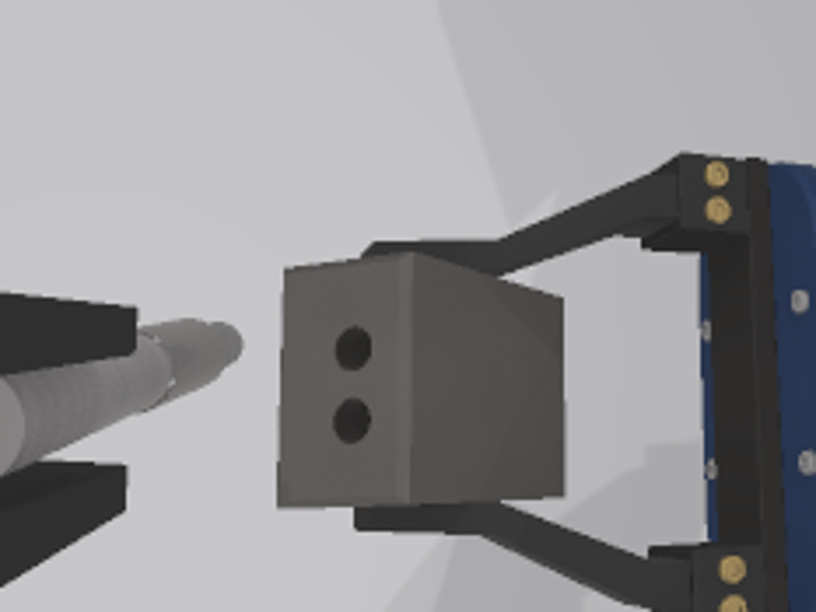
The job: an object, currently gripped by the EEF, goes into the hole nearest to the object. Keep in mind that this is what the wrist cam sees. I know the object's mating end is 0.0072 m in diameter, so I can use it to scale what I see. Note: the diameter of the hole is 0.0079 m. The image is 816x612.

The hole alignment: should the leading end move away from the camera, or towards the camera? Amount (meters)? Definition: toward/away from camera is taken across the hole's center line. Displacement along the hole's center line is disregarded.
towards, 0.0028 m

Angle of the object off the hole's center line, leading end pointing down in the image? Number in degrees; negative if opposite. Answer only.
-6

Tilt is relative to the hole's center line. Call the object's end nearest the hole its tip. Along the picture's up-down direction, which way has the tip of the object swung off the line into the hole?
Upward

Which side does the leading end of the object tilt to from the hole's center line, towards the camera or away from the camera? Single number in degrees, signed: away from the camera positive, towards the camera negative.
33

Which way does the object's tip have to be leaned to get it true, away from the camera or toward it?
Toward

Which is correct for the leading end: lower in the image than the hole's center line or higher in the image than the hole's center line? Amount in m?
lower, 0.0027 m

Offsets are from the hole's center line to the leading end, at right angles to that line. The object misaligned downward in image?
Yes
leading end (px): (219, 344)
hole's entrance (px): (353, 348)
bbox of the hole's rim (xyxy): [335, 327, 371, 370]
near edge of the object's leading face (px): (243, 346)
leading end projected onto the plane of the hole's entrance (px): (337, 361)
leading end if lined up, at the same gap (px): (236, 330)
